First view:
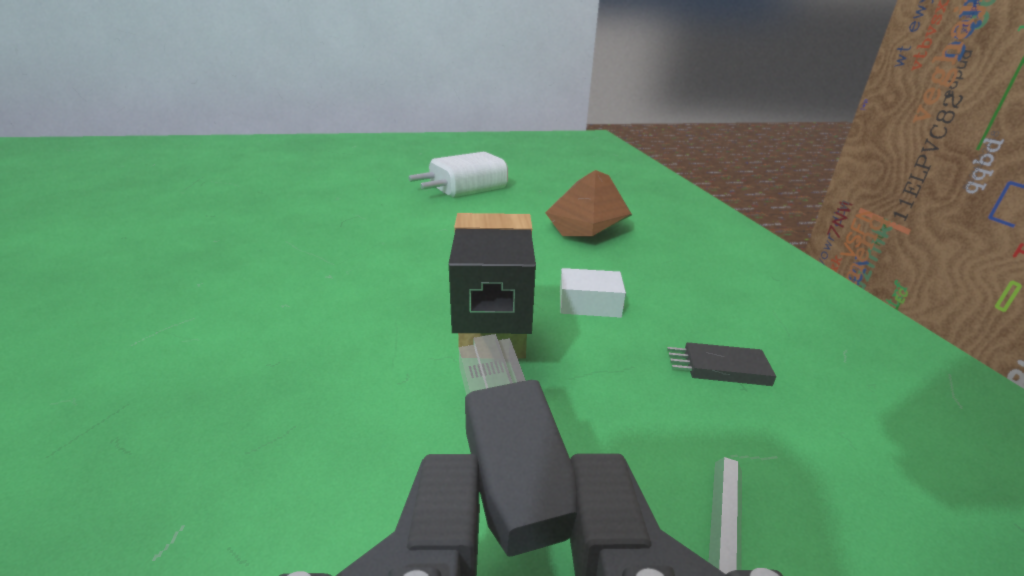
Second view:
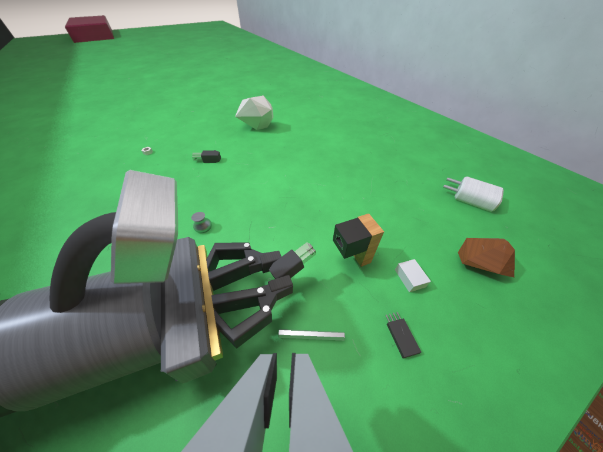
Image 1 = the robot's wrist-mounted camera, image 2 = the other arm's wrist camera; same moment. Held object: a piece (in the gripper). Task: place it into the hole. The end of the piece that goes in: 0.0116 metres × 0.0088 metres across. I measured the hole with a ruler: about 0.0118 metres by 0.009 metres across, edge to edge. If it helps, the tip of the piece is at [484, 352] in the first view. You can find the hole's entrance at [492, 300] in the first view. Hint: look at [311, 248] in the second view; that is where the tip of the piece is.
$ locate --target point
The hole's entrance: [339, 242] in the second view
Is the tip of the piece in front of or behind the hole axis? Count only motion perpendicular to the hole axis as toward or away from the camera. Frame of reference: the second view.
in front

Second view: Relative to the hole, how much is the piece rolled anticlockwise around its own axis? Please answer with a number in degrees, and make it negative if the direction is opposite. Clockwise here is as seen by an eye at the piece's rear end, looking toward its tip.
0.5

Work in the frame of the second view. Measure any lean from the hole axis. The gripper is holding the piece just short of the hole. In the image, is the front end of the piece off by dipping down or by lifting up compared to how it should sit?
up
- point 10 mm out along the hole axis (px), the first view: [491, 321]
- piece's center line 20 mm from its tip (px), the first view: [507, 427]
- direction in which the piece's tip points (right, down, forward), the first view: [-0.27, -0.63, 0.73]
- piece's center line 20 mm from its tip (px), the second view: [293, 261]
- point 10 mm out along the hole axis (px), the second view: [329, 245]
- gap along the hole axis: 27 mm
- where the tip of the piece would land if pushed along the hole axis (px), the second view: [339, 238]
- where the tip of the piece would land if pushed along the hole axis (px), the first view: [487, 291]
